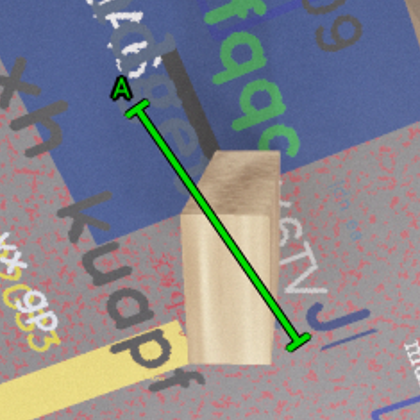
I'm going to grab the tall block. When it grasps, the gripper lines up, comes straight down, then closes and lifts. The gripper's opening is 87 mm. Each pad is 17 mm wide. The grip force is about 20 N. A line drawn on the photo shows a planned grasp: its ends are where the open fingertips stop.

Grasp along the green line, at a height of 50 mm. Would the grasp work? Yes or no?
Yes
